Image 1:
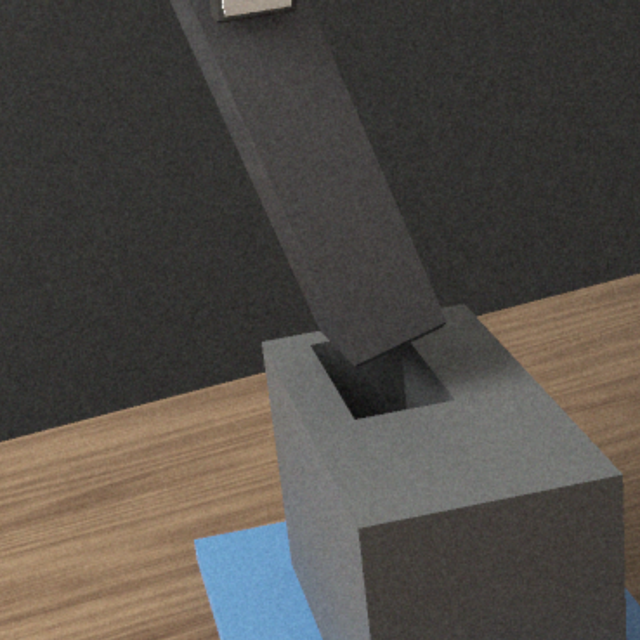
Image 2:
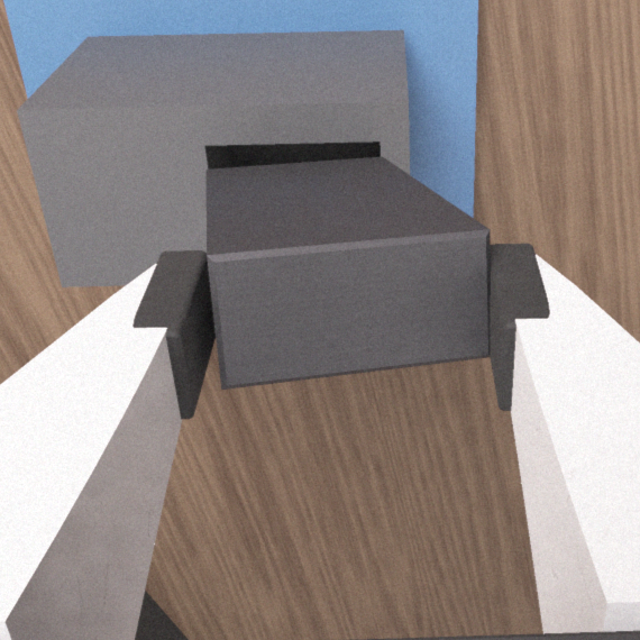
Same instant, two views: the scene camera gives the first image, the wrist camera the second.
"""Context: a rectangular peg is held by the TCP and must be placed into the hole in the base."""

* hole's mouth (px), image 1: [378, 370]
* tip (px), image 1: [380, 330]
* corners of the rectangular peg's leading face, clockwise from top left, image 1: [325, 333], [400, 297], [443, 326], [359, 367]
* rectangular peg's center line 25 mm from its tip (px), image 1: [331, 219]
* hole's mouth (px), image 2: [296, 183]
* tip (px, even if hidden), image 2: [299, 205]
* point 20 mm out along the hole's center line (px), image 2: [288, 222]
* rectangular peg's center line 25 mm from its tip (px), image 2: [310, 226]
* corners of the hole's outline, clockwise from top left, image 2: [204, 145], [380, 141], [382, 219], [215, 223]
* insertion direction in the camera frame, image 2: [-0.03, -0.52, 0.85]
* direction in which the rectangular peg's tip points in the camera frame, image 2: [-0.22, -0.26, 0.94]
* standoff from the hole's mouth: 8.3 mm
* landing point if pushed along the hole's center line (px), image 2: [301, 189]
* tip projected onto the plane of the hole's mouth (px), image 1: [384, 367]
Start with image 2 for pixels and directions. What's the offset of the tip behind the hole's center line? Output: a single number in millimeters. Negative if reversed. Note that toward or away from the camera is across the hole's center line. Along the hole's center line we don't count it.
+1.3
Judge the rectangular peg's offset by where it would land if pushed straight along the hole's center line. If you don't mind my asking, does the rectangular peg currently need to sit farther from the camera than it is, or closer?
closer
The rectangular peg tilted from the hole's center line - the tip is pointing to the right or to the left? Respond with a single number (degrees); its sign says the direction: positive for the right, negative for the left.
-7.1
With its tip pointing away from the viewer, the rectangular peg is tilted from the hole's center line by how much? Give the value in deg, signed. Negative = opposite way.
+18.0
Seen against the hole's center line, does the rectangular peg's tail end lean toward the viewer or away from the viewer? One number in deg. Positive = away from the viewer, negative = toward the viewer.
-18.0
